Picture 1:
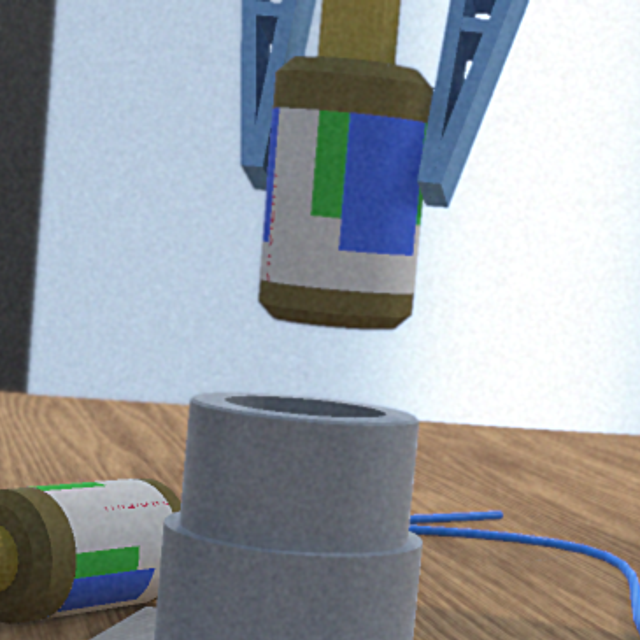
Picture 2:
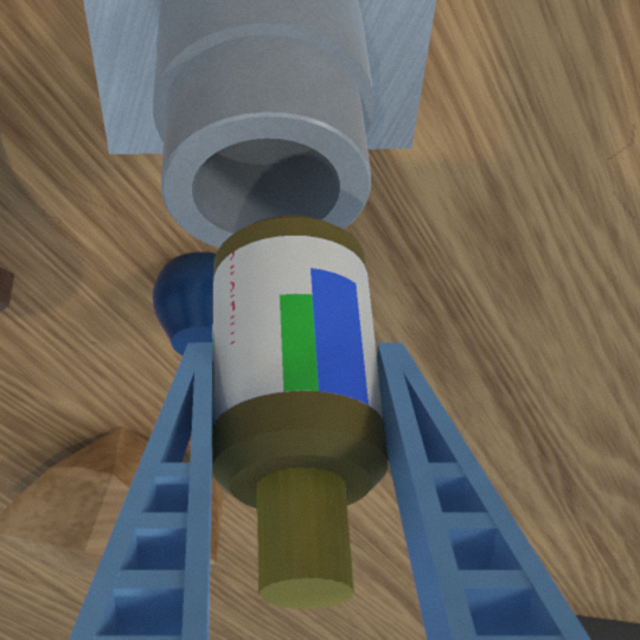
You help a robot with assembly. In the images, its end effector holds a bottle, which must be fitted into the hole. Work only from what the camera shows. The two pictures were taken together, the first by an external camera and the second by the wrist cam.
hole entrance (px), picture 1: (305, 406)
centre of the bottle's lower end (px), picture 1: (334, 323)
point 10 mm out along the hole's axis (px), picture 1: (312, 330)
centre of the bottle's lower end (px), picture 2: (288, 252)
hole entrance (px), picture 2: (265, 191)
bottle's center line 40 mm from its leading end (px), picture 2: (303, 545)
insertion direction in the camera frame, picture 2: [0.00, -0.75, 0.66]
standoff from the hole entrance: 11.3 mm
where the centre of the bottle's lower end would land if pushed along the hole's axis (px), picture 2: (285, 191)
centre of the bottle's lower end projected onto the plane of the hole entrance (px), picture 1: (326, 408)
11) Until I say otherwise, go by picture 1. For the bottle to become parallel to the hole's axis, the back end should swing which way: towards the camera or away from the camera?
away
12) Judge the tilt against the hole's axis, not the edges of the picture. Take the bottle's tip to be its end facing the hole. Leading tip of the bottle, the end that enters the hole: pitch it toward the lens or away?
Toward the lens
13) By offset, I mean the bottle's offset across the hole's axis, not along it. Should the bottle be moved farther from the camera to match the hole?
Yes
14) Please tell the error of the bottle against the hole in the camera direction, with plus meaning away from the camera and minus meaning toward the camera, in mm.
-0.7 mm
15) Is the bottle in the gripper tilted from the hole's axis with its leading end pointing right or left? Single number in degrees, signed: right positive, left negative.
0
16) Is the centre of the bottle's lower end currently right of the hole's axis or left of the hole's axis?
right
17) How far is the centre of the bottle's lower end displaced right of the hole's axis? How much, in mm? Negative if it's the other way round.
2.7
